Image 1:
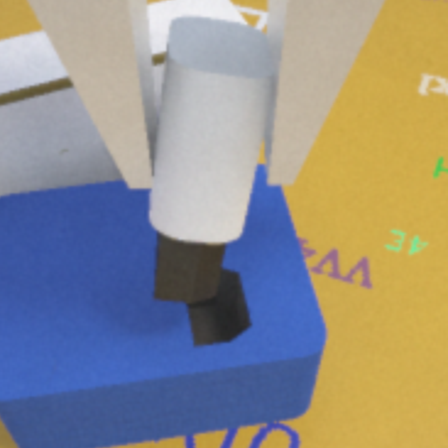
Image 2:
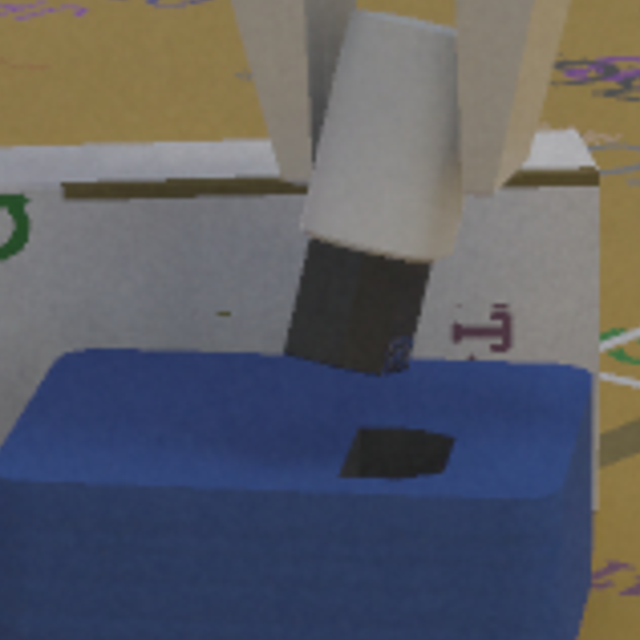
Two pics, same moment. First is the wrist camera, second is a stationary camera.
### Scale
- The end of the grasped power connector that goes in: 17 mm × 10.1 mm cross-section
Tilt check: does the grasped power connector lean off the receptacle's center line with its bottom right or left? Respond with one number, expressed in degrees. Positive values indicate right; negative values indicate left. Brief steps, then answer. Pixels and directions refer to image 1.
Bottom at (184, 271)
30 mm back along its center line: (213, 94)
If it were straight, that would be at (174, 121)
The difference has a component of 40.2 px right
At about 7.54 px/mm, that's 40.2 / 7.54 = 5.3 mm
Its tail end leans asin(5.3 / 30) = 10° that way, so its bottom points left
Answer: -10

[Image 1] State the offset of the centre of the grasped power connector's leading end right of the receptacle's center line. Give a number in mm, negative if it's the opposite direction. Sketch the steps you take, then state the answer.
Bottom at (184, 271), receptacle at (216, 302)
Gap along the axis ≈ 9.9 mm
Pushed straight in, it lands at (187, 307)
Its miss has a component of 29.1 px left
Scale that way ≈ 5.53 px/mm
Offset = 29.1 / 5.53 = 5.3 mm
Answer: -5.3

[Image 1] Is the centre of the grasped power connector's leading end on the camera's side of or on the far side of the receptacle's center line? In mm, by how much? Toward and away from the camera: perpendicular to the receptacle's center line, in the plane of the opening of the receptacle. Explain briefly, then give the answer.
Image 1: bottom at (184, 271), receptacle at (216, 302)
Image 2: bottom at (348, 362), receptacle at (399, 453)
Let g be the gap along the axis, d the offset away from image 1's camera, and s the offset to the right in image 1
s ≈ -5.3 mm
In image 1 it looks 5.2 mm out along the axis: 0.6 g + 0.8 d + 0.03 s = 5.2
In image 2 it looks 9.6 mm out along the axis: 0.95 g + 0.3 d - 0.07 s = 9.6
Solving: g = 10.0 mm, d = -0.8 mm
Answer: 0.8 mm to the camera's side

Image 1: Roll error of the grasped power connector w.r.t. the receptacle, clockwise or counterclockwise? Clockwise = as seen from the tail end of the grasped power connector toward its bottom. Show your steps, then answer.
Across its bottom, its midline runs from (154, 268) to (214, 275)
Matched to the receptacle, that would run from (154, 271) to (214, 272)
So it's rolled about 9° clockwise
Answer: clockwise

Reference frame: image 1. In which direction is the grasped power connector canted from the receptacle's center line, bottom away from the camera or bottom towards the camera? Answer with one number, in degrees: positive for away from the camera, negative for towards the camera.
-14
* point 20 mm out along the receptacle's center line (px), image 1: (215, 224)
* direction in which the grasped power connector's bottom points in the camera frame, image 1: [-0.15, 0.71, 0.69]
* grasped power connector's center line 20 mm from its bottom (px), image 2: (391, 178)
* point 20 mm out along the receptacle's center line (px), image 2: (398, 271)
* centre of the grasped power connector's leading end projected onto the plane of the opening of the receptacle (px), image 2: (349, 451)

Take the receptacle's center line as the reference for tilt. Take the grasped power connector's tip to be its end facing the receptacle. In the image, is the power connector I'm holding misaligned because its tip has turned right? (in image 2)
No

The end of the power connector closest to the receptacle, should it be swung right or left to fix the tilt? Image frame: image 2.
It should be swung right.
